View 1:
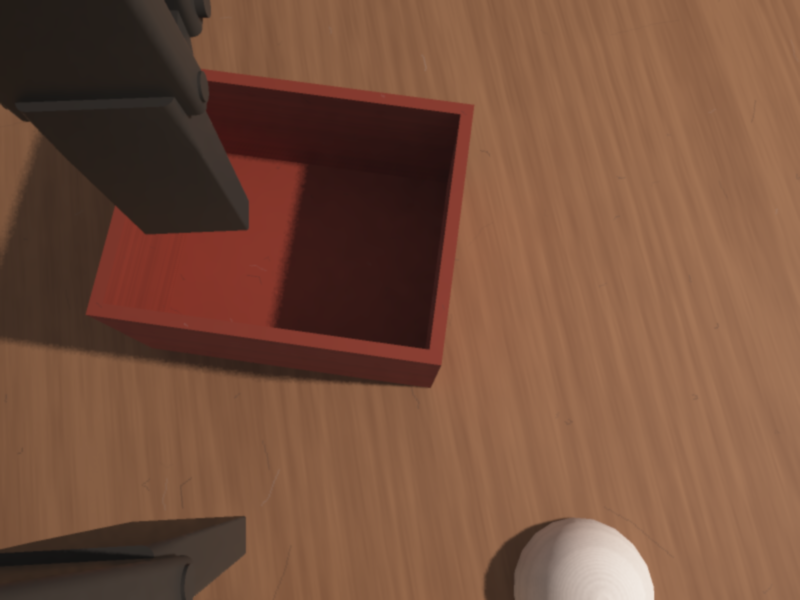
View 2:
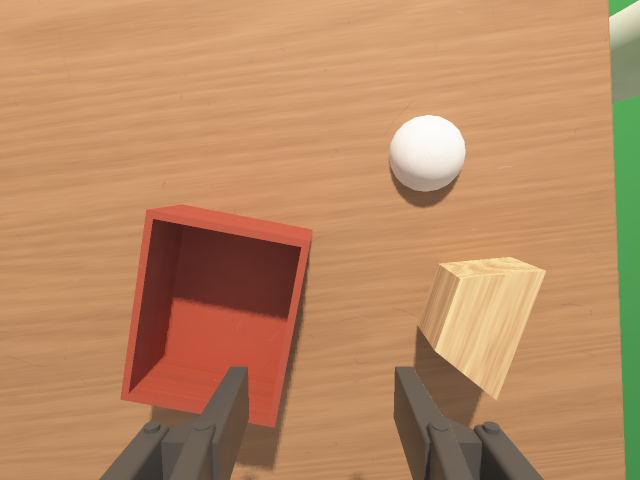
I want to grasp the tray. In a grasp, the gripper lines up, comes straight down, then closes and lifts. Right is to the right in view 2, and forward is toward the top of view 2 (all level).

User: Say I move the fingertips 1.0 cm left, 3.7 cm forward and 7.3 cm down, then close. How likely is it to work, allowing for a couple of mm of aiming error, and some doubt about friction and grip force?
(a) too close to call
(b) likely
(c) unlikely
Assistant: b
